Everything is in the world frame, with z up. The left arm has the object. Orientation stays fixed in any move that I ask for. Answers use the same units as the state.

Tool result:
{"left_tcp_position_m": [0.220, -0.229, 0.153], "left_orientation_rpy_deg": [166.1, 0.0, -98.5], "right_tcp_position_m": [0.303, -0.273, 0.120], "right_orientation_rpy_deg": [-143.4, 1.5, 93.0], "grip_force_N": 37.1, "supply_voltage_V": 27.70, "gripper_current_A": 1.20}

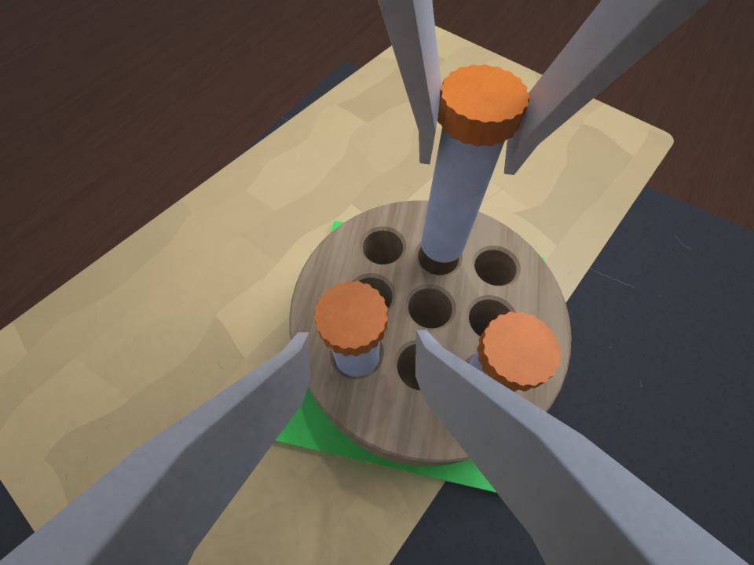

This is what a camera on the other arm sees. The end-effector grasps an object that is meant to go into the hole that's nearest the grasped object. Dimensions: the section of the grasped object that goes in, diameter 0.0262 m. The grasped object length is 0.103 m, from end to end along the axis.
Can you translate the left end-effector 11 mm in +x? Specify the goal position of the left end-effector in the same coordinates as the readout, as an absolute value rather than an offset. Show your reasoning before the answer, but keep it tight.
Now at [0.220, -0.229, 0.153]
Move by [0.011, 0.000, 0.000]
x: 0.220 + 0.011 = 0.231
y: -0.229 + 0.000 = -0.229
z: 0.153 + 0.000 = 0.153
Answer: [0.231, -0.229, 0.153]

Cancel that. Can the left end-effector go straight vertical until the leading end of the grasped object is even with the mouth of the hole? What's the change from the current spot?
[0.000, 0.000, -0.018]
